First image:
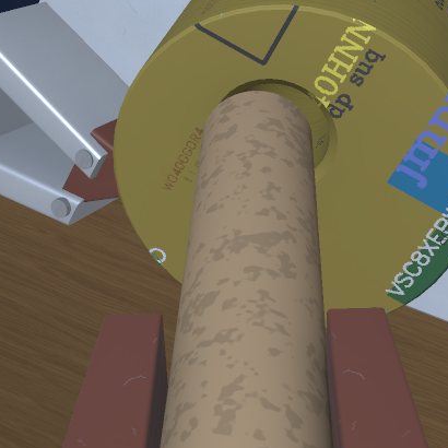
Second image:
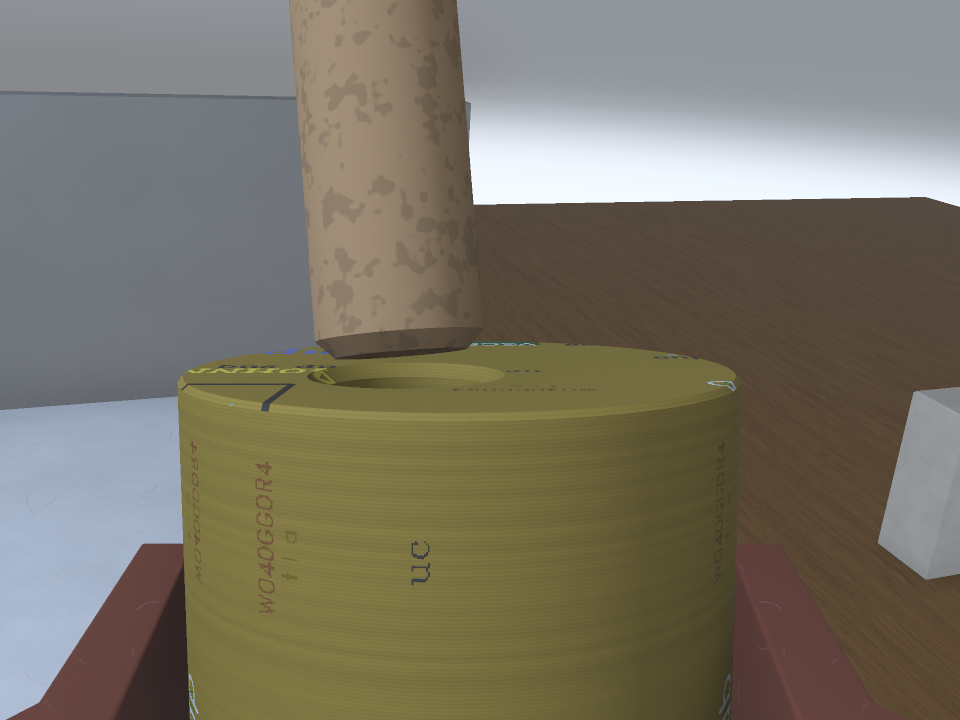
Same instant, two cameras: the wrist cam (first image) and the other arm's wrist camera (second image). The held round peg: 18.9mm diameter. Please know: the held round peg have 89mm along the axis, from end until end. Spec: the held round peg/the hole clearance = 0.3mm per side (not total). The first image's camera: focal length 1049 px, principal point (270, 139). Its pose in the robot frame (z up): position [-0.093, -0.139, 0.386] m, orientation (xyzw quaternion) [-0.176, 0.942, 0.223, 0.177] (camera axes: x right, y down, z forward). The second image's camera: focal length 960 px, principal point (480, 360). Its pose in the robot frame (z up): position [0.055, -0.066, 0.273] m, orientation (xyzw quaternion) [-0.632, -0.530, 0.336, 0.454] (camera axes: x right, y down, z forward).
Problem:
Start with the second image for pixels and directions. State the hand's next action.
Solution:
Swing the held round peg's rear end 4° right and 9° to the near side, pivoting on its tip. Move the held round peg 1 mm right and 3 mm to the far side. Then slide it straight in.
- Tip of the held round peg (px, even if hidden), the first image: (257, 135)
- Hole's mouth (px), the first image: (273, 137)
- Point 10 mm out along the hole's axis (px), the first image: (263, 164)
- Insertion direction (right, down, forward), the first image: [0.18, -0.45, 0.88]
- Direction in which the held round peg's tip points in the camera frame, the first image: [0.00, -0.46, 0.89]
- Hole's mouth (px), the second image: (406, 374)
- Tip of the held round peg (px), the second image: (401, 353)
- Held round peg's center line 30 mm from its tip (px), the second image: (380, 89)
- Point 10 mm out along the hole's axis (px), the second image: (405, 287)
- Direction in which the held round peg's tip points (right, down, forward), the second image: [0.08, 1.00, -0.03]
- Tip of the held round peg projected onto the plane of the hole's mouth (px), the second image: (401, 377)
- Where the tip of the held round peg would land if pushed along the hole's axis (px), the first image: (260, 128)
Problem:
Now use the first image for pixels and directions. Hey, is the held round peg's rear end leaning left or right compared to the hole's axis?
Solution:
Right
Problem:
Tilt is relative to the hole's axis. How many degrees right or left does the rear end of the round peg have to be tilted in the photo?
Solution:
9° left.
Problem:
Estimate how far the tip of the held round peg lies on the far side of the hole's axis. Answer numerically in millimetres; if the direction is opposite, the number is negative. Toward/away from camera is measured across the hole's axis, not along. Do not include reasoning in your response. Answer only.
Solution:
-1
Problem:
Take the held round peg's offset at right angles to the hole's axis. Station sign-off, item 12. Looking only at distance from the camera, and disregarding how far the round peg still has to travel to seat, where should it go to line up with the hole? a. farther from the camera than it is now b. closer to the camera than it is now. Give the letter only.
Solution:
a
